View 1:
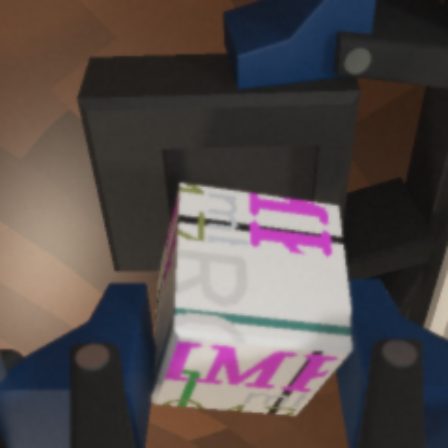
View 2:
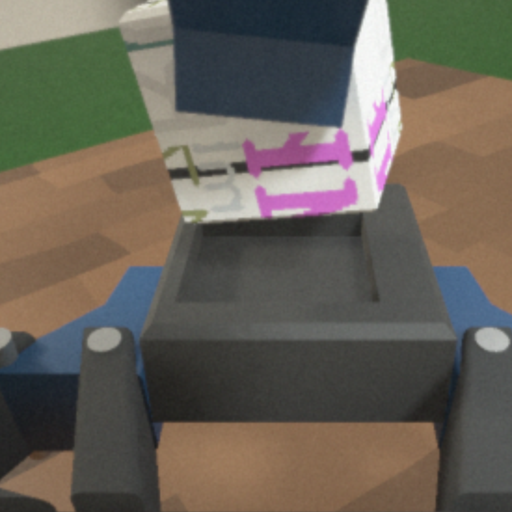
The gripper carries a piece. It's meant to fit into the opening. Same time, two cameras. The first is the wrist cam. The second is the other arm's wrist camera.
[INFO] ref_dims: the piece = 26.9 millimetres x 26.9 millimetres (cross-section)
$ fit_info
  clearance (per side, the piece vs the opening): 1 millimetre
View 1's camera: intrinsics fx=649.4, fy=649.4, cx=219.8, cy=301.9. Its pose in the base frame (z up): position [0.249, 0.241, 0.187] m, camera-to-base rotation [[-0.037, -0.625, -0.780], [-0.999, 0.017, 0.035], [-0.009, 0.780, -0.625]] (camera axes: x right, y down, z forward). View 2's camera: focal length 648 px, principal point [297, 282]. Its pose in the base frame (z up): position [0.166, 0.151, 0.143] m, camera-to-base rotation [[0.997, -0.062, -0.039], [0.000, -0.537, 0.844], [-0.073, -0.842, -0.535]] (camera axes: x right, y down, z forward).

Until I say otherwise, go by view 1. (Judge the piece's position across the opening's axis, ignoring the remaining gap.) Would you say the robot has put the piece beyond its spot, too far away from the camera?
No
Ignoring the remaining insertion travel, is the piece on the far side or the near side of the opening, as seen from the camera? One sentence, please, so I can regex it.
It is on the near side.
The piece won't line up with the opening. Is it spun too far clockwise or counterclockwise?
It's spun 14.4° too far clockwise.
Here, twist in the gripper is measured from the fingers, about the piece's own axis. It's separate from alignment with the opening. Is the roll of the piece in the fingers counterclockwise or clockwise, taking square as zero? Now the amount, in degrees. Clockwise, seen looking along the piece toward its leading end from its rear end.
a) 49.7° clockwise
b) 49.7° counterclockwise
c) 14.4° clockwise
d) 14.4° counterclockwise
c
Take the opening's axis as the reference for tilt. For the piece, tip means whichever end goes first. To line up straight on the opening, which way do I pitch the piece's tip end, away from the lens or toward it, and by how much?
Away from the lens, 11.7°
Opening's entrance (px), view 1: [241, 209]
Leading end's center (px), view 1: [241, 238]
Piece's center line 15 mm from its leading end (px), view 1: [243, 309]
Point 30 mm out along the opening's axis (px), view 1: [242, 322]
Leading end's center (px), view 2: [301, 177]
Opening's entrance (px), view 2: [279, 251]
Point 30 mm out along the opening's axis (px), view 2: [276, 58]
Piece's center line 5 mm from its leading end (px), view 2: [294, 145]
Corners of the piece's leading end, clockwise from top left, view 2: [248, 151], [396, 135], [371, 211], [194, 223]
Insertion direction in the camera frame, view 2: [0.00, 0.84, 0.54]
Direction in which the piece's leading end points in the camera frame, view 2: [0.20, 0.82, 0.53]
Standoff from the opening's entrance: 12.8 mm
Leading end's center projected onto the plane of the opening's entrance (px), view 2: [301, 251]
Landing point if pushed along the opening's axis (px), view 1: [241, 195]
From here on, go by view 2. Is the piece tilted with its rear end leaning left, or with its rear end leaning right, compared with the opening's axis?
Left
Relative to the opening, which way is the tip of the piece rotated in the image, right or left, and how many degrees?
Right, 11.7 degrees
